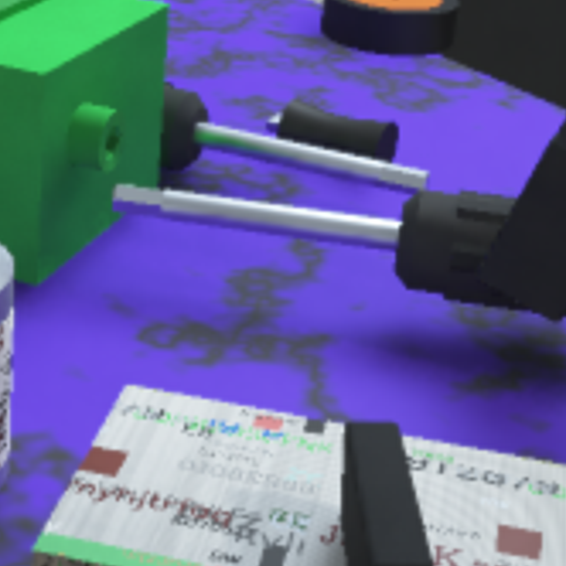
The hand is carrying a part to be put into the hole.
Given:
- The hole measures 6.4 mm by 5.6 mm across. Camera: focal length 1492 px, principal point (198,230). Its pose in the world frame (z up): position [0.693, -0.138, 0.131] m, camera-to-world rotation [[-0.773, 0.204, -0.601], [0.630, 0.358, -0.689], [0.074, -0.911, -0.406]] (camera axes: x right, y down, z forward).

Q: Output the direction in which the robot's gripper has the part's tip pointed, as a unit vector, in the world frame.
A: [0.65, -0.76, 0.00]
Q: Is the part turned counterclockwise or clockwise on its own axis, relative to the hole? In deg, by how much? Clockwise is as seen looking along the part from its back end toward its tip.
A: Unclear from this view: somewhere between 25° clockwise and 28° counterclockwise. I'd look again from closer, or from another side.
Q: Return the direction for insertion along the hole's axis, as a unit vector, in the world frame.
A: [0.48, -0.88, 0.00]
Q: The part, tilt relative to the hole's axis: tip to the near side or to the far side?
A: Near side
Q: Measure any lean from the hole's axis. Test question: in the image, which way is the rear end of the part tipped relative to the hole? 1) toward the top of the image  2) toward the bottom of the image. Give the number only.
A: 1
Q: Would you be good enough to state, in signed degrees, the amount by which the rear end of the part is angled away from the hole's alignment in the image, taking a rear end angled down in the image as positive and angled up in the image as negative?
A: -5°
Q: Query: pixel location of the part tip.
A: (114,197)
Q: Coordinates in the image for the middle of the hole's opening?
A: (112,141)
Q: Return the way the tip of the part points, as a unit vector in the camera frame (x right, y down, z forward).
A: [-0.98, -0.14, 0.14]
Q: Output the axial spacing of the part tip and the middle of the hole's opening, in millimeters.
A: 2.1
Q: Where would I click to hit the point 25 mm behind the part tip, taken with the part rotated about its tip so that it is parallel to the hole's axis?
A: (233,225)
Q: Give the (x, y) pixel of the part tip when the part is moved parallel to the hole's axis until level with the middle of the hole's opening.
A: (104,195)
